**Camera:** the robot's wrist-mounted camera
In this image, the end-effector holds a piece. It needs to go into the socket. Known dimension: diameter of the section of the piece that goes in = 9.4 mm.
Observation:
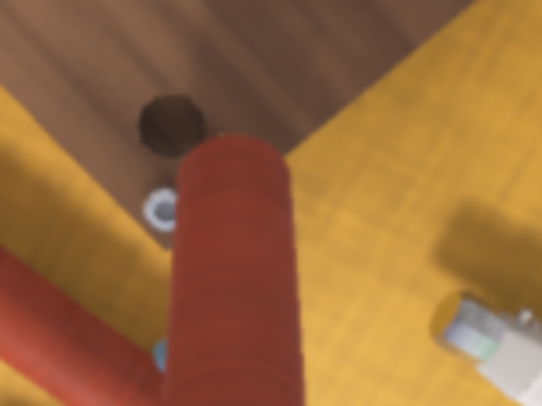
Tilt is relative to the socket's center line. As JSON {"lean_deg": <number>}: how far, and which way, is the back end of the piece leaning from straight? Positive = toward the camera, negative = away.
{"lean_deg": -14}

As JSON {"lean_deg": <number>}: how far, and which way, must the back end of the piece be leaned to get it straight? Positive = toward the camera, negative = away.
{"lean_deg": 14}

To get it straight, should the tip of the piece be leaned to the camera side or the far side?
Lean it 14° to the far side.

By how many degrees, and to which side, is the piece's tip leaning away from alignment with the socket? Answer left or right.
5 degrees, left

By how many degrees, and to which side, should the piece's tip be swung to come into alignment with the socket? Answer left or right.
5 degrees, right

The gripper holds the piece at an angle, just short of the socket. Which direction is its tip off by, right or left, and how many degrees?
Left, 5 degrees

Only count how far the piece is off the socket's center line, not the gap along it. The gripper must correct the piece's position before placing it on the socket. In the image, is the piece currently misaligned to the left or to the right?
To the right

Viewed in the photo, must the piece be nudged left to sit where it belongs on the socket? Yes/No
Yes

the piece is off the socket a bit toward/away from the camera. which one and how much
away, 2.4 mm
